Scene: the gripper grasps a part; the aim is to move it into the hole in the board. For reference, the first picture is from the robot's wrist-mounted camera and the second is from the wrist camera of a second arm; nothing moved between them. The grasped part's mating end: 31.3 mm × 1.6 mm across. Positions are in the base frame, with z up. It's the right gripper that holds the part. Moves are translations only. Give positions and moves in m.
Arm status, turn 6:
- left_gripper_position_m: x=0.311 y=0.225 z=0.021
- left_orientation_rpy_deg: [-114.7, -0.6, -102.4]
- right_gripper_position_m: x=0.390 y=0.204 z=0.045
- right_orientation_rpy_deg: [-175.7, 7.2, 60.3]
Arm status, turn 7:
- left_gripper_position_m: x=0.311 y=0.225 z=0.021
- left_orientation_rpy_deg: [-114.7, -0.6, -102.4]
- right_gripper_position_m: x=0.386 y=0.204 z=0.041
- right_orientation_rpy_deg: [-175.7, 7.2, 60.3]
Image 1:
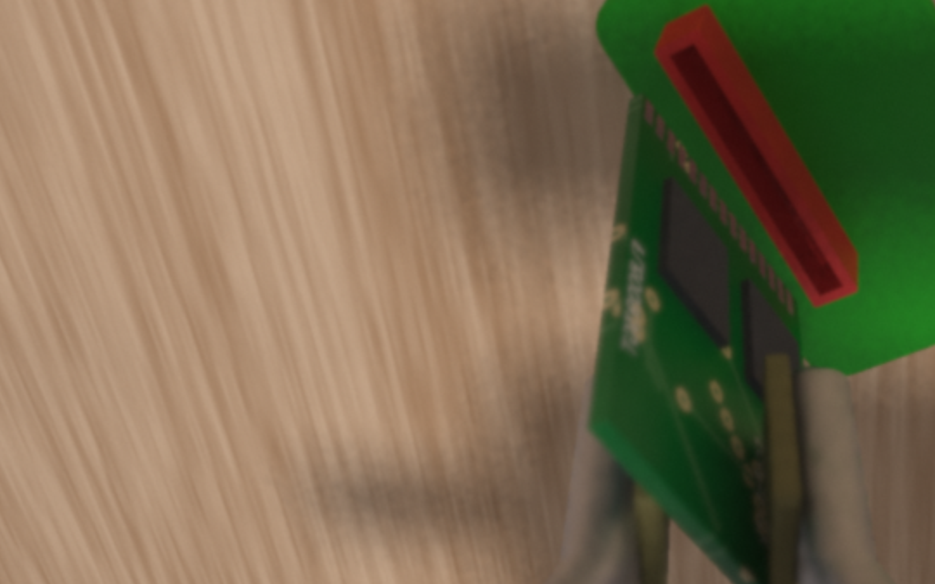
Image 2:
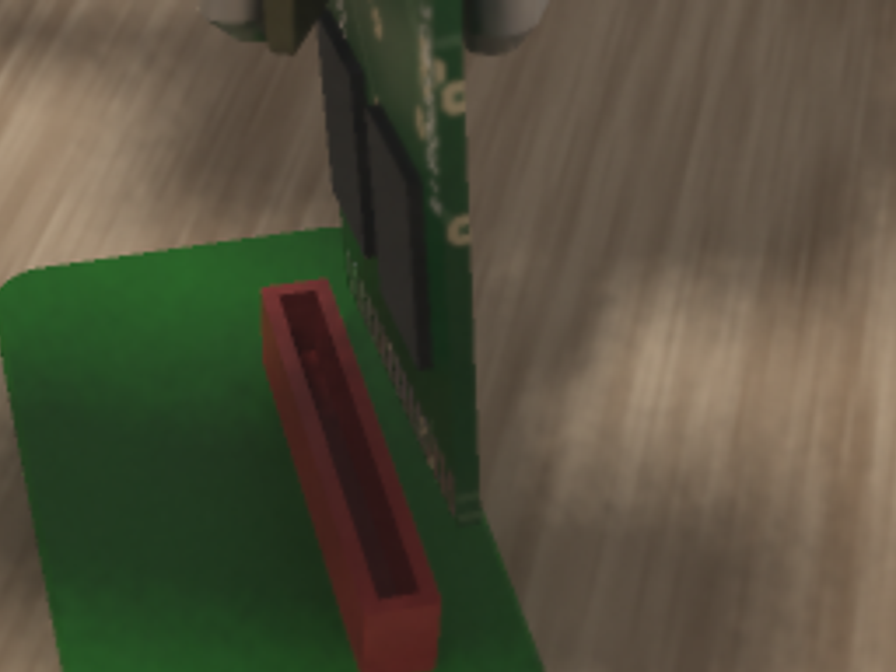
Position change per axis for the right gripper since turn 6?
x=-0.004 y=0.000 z=-0.004
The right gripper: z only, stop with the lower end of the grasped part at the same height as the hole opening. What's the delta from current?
x=0.000 y=0.000 z=-0.003
